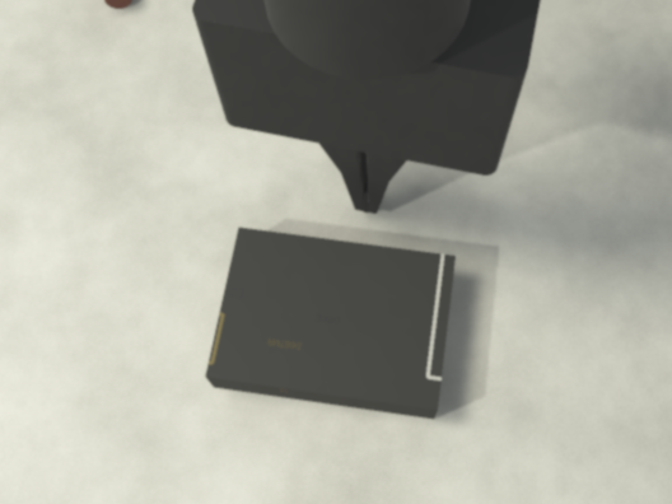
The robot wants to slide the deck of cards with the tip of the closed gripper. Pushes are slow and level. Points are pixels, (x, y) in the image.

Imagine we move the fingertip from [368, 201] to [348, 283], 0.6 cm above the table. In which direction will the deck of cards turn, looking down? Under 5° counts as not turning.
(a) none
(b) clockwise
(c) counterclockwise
a
